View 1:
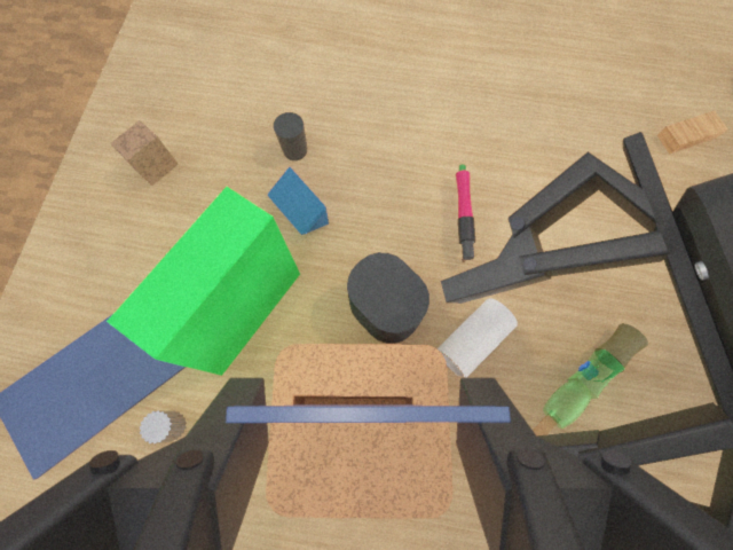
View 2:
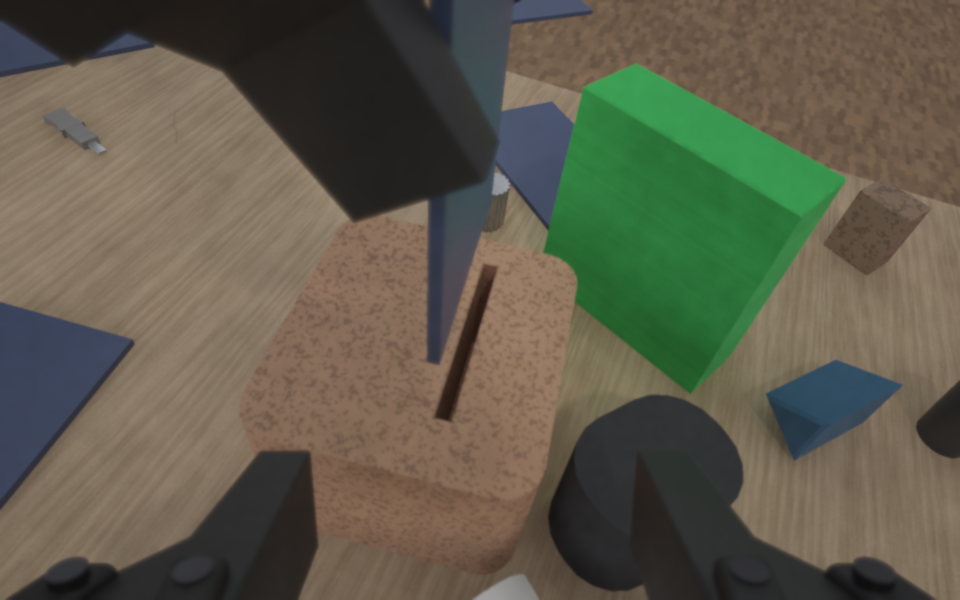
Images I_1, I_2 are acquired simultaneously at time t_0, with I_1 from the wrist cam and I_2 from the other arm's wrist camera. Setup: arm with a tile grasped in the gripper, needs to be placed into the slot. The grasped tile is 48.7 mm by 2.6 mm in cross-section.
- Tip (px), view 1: x=354, y=408
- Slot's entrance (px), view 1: x=353, y=401
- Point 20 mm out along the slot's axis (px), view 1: x=351, y=399
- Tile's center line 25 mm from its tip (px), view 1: x=356, y=409
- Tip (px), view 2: x=462, y=273
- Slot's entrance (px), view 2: x=469, y=333
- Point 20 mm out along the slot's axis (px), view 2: x=477, y=276
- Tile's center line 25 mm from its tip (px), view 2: x=469, y=186
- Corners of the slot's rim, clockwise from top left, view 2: x=484, y=262, x=498, y=265, x=451, y=421, x=434, y=416
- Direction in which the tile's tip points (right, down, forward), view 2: [-0.07, 0.62, 0.78]
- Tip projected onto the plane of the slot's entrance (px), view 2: x=455, y=333
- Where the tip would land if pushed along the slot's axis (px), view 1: x=355, y=409

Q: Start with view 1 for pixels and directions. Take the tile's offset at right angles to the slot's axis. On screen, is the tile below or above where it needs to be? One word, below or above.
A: below

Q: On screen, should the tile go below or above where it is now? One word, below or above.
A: above

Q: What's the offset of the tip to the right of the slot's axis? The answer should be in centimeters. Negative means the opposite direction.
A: 0.1

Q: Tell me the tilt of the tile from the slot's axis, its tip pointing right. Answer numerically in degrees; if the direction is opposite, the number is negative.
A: -3

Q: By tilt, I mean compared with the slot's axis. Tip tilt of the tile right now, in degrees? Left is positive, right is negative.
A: +3°

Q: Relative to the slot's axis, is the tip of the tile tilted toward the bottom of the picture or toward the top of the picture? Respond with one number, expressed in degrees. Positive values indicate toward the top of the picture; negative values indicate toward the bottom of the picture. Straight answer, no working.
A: 1

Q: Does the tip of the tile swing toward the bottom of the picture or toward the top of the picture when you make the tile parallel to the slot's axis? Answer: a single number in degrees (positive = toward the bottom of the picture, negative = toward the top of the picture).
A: 1

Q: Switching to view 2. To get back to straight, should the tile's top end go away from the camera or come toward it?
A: Away

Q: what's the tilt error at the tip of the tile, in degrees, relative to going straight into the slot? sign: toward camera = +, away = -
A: -3°

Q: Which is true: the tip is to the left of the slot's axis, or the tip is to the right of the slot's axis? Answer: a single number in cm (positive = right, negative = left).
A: -0.3

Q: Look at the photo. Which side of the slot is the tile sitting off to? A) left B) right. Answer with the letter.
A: A
